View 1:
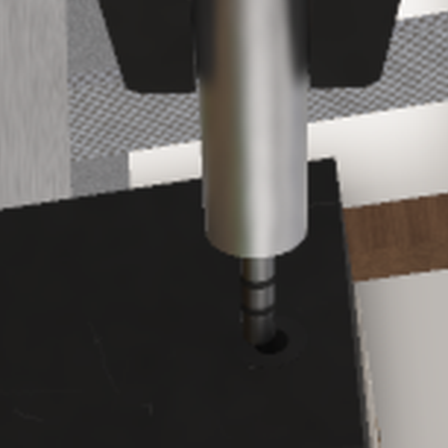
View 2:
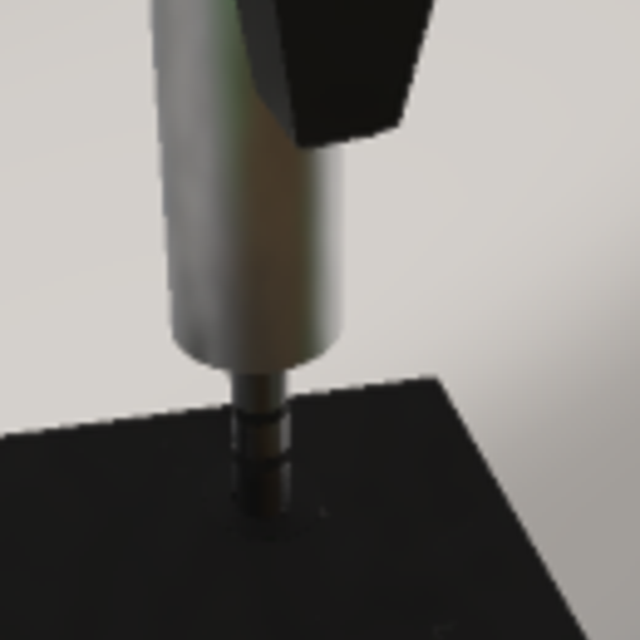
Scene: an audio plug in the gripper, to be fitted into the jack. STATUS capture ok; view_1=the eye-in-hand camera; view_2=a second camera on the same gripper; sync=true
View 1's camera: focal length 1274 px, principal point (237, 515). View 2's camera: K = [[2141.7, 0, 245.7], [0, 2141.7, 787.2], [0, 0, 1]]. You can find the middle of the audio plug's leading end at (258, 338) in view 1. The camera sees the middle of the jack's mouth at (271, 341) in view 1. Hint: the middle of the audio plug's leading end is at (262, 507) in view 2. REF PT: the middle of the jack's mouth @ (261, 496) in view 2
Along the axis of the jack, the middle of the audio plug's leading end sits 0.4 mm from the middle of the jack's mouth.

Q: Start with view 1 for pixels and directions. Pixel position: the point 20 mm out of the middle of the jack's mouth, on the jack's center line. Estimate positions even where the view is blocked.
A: (239, 197)
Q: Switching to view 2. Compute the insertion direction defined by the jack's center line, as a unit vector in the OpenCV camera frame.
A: [-0.13, 0.62, 0.78]
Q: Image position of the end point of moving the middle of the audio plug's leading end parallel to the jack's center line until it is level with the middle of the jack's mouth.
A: (261, 512)
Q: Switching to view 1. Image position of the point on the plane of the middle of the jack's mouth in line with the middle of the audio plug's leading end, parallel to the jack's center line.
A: (259, 340)
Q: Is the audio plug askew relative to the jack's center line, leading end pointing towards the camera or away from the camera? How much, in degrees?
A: 6° towards
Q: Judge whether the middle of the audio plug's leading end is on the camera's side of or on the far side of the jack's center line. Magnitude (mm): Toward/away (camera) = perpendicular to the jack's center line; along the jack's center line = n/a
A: 0.6 mm to the far side
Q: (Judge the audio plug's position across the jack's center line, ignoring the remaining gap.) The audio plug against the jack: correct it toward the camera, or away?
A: toward the camera
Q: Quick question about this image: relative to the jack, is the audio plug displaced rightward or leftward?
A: It's displaced leftward.
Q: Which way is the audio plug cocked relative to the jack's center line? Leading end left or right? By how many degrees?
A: 9° left
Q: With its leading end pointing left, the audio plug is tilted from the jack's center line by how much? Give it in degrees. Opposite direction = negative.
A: +9
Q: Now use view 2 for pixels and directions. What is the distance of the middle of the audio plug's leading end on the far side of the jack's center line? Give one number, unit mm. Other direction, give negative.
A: -1.4
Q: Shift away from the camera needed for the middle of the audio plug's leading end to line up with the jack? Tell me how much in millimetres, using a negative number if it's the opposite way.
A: +1.4
